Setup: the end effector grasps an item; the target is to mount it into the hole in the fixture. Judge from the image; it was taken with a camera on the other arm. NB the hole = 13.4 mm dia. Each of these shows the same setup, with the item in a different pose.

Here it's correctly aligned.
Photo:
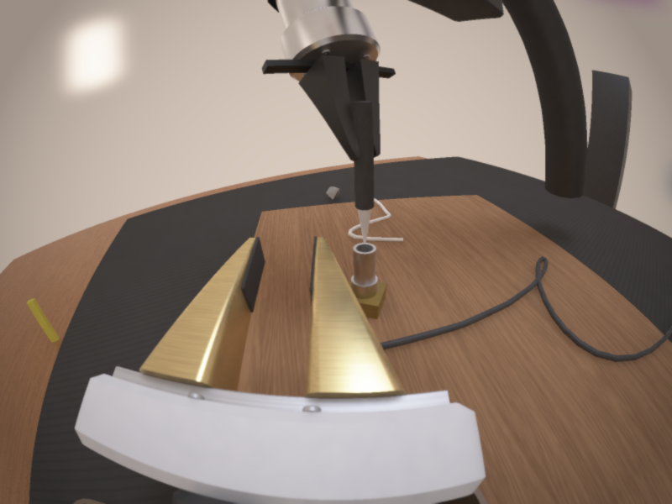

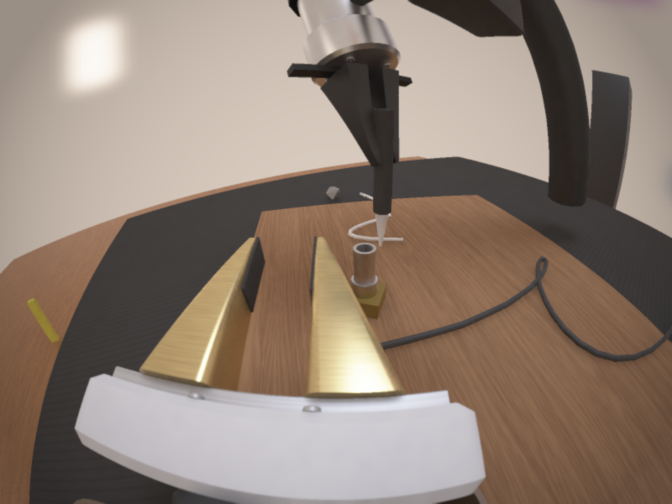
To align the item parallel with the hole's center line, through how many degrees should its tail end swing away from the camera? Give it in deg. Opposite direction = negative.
-1
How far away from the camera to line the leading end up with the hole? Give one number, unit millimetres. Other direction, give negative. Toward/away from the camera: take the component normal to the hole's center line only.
-3.6
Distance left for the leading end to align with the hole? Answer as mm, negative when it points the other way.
12.3
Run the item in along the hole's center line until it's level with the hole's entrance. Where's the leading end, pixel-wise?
x=380, y=246
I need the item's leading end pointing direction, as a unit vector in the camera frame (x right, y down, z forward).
[0.03, 0.88, 0.47]

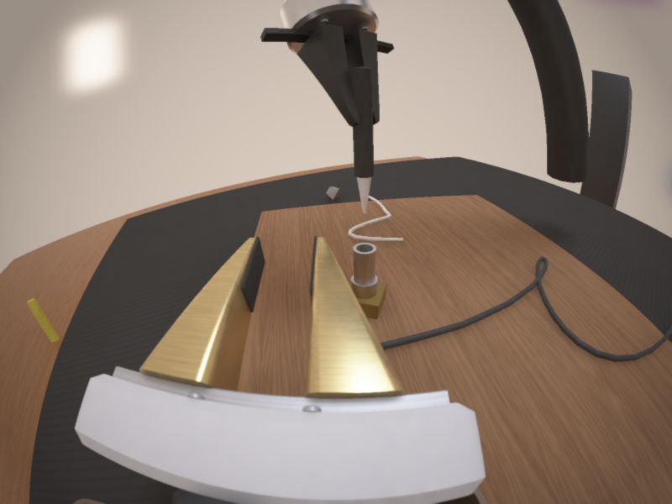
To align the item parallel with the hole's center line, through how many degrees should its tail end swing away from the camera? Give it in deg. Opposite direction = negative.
0
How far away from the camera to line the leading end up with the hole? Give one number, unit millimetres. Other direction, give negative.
-1.3
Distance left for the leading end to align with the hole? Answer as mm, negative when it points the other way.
0.0
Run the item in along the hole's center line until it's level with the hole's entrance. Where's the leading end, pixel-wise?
x=364, y=247
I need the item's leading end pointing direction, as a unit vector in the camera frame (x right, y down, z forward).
[0.05, 0.87, 0.49]

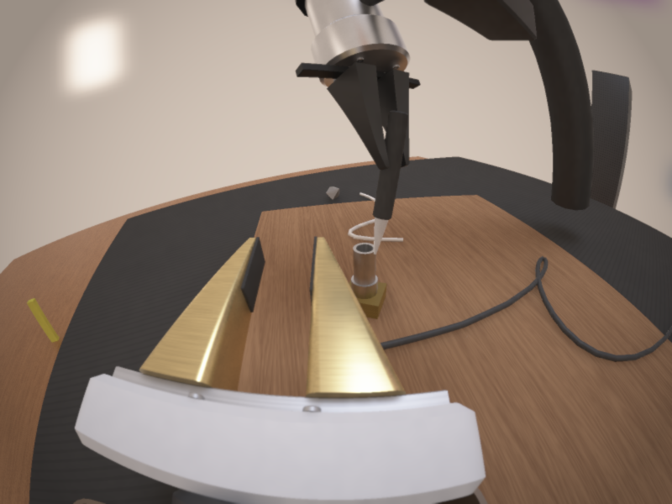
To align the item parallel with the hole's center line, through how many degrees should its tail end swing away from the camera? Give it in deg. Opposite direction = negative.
-9
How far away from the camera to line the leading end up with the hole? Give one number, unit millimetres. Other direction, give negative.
9.4
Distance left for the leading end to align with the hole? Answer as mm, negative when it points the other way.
7.9
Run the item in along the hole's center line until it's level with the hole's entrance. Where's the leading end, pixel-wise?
x=374, y=254
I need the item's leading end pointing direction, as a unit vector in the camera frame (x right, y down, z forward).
[-0.13, 0.92, 0.36]

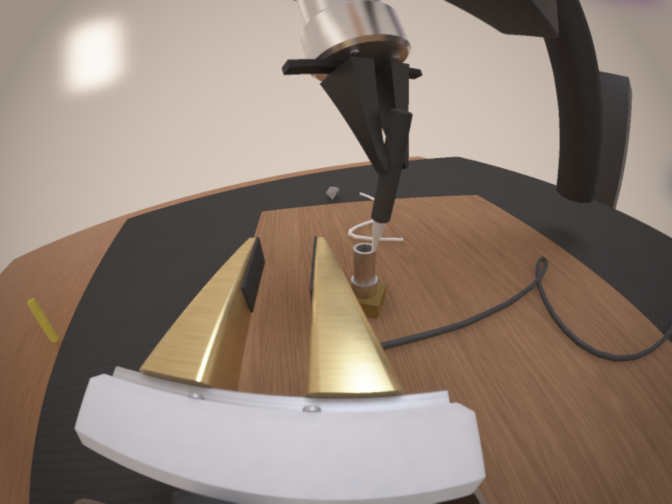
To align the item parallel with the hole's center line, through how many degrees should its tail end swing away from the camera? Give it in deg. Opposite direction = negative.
6
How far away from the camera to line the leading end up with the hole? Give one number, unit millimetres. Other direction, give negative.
7.5
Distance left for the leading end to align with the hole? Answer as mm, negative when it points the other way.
6.4
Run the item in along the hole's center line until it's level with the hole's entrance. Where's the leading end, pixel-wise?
x=373, y=252
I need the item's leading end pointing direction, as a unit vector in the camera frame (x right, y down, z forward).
[-0.11, 0.80, 0.59]

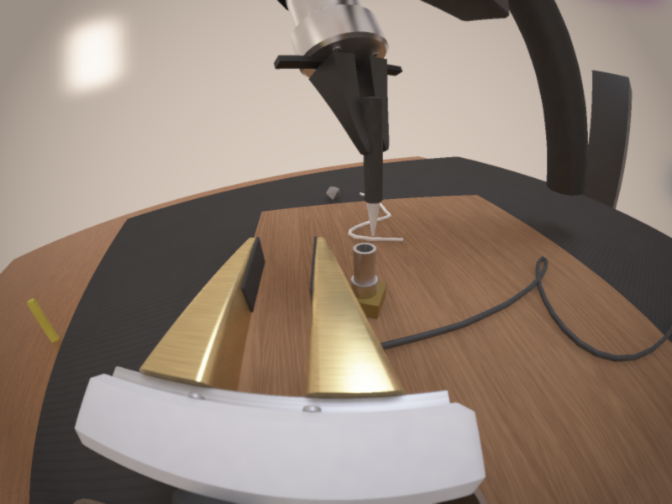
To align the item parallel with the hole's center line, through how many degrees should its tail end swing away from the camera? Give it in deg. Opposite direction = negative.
0
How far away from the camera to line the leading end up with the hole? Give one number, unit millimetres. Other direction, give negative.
-5.4
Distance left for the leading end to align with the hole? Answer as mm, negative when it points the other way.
6.5
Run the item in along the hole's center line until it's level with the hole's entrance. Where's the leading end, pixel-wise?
x=372, y=244
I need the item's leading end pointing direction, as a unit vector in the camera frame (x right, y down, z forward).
[0.05, 0.87, 0.49]

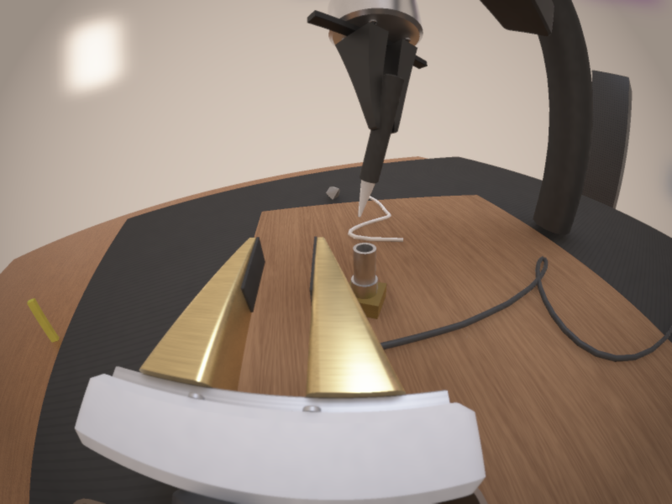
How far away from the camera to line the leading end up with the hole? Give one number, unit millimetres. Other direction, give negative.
-1.0
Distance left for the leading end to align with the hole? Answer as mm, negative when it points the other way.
-3.9
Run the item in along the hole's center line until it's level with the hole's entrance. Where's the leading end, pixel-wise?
x=359, y=247
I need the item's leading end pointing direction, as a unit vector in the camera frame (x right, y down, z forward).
[-0.20, 0.85, 0.49]
